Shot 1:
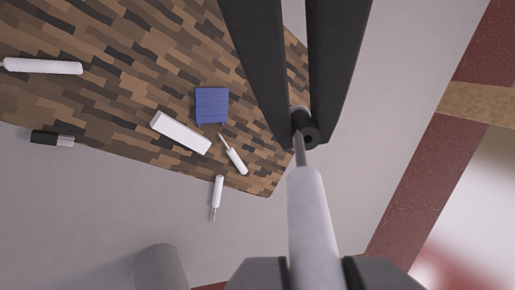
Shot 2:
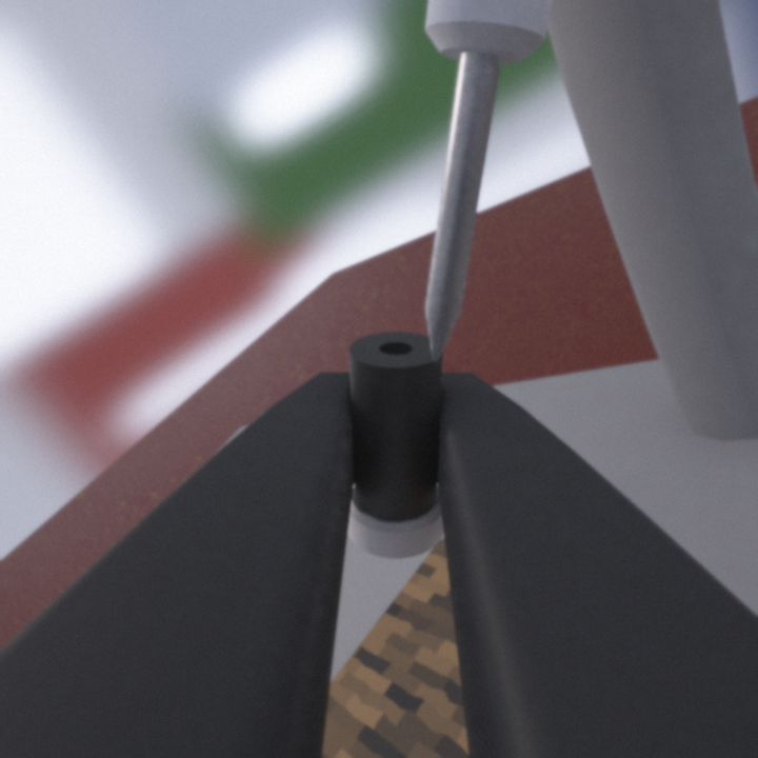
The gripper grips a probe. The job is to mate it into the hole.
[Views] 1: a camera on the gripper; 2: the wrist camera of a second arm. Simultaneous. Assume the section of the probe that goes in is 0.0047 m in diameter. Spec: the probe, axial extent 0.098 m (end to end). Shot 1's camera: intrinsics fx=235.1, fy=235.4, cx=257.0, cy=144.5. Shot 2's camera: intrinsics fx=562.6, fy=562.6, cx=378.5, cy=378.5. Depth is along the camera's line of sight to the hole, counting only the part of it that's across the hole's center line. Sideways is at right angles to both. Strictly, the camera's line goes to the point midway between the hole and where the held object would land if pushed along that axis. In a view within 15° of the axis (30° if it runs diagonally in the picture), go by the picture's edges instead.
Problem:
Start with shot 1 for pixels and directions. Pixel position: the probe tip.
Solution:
[297, 130]

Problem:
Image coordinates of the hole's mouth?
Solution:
[307, 139]

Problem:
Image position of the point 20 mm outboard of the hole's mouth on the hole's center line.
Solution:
[317, 158]

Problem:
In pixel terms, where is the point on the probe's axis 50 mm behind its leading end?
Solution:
[306, 202]

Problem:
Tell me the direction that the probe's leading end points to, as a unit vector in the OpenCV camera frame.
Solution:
[0.08, -0.54, 0.84]

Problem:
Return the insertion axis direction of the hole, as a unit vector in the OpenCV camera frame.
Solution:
[-0.02, -0.47, 0.88]

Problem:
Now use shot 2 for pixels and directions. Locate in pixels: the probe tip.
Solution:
[435, 360]

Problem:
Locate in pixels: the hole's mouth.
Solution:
[396, 348]

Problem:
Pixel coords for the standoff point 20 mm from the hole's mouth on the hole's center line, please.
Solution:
[396, 209]

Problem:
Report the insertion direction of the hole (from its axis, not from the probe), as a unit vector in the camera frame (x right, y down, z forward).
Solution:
[0.01, 0.90, 0.43]

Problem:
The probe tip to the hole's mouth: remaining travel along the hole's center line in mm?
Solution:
1 mm

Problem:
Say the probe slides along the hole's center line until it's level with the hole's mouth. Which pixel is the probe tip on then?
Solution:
[434, 367]

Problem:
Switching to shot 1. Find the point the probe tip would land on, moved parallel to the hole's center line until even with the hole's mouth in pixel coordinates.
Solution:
[296, 129]

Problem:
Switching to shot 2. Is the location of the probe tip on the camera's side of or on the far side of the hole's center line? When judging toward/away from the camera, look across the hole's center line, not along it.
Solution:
Camera's side

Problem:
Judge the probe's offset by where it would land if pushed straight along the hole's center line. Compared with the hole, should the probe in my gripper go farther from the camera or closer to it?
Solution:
It should go farther from the camera.

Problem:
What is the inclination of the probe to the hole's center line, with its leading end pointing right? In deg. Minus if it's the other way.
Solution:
-6

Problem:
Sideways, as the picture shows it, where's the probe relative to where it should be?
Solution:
Too far right

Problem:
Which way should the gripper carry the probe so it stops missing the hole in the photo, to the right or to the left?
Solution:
It should carry it to the left.

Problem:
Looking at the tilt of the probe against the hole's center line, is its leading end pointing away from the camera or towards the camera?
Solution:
Towards

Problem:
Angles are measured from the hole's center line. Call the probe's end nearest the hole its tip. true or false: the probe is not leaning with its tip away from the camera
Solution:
true
